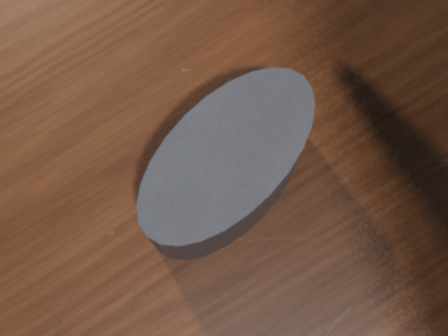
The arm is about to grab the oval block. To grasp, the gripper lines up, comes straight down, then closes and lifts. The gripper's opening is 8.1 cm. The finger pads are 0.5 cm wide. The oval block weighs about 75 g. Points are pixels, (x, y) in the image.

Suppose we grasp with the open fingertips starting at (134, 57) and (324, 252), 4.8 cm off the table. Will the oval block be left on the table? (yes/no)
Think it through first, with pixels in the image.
Way in: clear.
Between the pads: nothing. They close 0.3 cm short of it.
Answer: yes
